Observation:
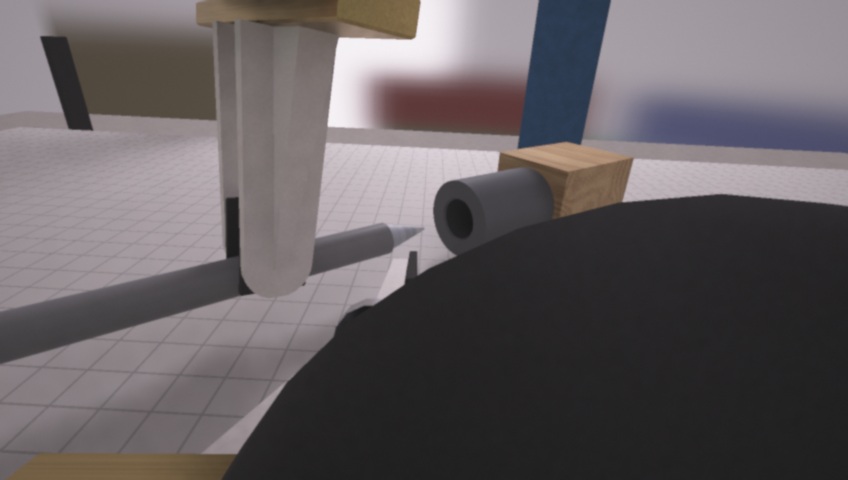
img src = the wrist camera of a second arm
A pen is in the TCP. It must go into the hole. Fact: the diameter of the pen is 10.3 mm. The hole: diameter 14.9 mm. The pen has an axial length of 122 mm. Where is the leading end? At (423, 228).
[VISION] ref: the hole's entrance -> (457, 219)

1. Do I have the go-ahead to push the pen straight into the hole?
Yes. It's lined up and straight, so guide it straight in.
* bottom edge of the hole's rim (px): (462, 239)
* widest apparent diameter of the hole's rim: 41 px
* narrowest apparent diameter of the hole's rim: 26 px
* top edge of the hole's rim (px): (452, 199)
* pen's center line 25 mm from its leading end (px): (359, 244)
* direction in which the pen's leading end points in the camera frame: [0.80, -0.22, 0.56]
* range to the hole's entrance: 15.2 cm
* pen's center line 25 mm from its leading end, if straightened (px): (359, 244)
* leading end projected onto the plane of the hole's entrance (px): (457, 219)
